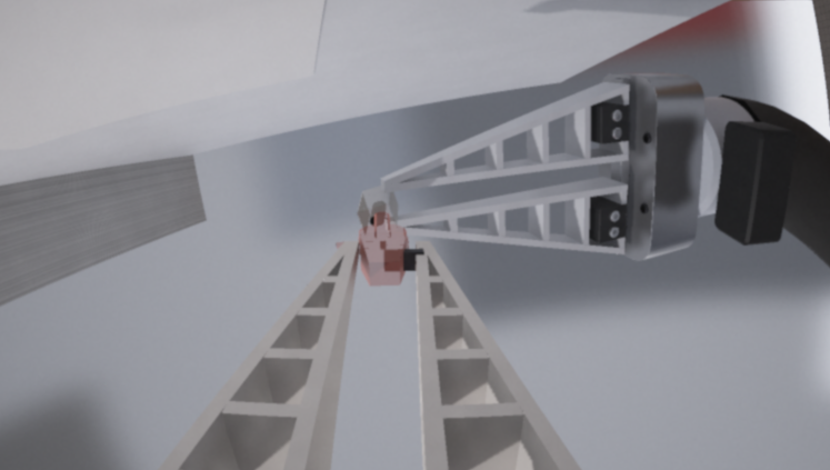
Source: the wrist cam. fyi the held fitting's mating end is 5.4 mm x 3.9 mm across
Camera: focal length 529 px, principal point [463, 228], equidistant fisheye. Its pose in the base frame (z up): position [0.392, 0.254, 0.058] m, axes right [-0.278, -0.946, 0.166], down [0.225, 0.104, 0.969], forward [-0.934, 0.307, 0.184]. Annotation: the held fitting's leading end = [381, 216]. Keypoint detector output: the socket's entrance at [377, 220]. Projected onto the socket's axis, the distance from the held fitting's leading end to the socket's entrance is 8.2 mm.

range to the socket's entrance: 19.8 cm
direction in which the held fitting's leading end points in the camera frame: [-0.16, -0.33, 0.93]
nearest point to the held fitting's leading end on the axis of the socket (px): [375, 229]
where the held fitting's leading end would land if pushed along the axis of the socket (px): [383, 208]
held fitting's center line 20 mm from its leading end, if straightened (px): [378, 240]
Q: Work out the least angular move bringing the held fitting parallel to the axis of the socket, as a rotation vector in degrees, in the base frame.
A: [-2, -2, 4]
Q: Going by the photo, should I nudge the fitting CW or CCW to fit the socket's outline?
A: Nudge it 17° CCW.
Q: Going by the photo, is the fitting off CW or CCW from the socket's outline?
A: It's off 17° CW.
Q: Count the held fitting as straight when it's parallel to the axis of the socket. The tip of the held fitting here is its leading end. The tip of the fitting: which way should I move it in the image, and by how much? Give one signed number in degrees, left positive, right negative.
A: -3°
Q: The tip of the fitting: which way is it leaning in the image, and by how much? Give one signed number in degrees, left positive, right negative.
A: 3°
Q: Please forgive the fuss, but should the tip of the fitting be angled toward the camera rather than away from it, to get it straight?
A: Yes
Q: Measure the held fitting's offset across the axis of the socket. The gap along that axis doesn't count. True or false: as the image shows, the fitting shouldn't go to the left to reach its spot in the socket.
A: False
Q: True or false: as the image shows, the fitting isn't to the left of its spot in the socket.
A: True
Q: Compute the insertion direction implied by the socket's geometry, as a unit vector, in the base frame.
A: [-0.92, 0.33, -0.23]
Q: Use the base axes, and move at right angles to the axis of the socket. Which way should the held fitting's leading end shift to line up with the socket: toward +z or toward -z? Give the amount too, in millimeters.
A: +z, 4.3 mm
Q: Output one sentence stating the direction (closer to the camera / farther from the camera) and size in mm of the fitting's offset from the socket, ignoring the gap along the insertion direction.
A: The fitting is 5.2 mm closer to the camera.
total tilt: 5 degrees
